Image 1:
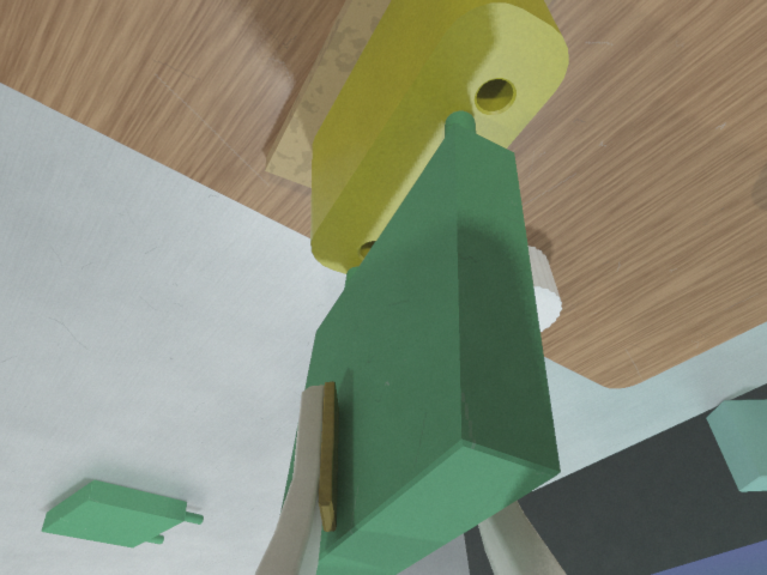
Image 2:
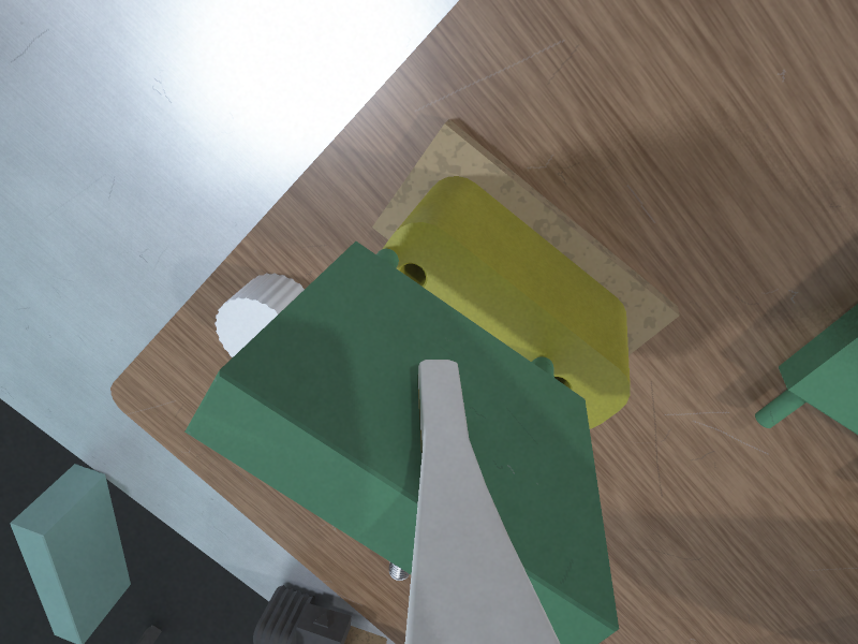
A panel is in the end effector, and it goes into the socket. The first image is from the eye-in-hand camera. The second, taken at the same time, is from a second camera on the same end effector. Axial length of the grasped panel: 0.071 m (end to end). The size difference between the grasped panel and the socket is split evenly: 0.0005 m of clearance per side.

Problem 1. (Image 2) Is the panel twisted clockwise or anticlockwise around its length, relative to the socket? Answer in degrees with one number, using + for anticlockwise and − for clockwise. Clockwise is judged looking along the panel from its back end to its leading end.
3
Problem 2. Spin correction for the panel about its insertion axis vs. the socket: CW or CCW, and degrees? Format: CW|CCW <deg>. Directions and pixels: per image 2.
CW 3
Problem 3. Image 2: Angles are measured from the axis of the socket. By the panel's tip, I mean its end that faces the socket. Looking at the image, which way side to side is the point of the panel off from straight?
Left
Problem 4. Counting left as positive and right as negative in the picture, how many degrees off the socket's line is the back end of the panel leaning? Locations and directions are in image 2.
-3°
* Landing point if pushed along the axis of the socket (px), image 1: (403, 204)
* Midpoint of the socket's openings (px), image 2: (485, 333)
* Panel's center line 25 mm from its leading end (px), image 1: (396, 293)
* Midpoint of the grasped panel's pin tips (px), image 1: (403, 207)
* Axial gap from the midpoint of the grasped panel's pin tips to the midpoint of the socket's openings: 0.7 mm
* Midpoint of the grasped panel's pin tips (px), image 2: (465, 313)
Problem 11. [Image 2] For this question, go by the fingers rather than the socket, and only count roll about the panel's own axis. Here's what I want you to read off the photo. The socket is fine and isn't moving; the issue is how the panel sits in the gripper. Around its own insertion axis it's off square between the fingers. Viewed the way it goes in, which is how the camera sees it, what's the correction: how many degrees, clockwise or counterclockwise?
29 degrees counterclockwise
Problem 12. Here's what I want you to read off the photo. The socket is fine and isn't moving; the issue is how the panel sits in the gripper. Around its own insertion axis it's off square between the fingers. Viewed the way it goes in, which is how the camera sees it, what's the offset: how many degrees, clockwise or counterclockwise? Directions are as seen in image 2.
29 degrees clockwise
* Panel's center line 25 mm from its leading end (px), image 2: (451, 362)
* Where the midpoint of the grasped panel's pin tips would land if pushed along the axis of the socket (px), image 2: (466, 312)
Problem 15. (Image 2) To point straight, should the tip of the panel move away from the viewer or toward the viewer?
toward
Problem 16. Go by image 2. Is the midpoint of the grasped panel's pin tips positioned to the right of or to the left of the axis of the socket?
Left
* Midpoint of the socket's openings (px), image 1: (427, 184)
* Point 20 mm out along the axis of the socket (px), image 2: (468, 383)
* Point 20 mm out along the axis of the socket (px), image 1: (440, 256)
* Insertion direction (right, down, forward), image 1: [-0.07, -0.77, 0.64]
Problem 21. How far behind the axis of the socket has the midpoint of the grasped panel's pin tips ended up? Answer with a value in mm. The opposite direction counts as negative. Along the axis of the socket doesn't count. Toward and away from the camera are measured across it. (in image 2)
-3.9
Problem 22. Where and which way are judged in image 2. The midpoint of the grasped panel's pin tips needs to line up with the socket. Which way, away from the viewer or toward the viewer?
Away
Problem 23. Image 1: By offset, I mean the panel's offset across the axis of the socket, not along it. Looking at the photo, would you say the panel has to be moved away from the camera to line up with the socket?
No
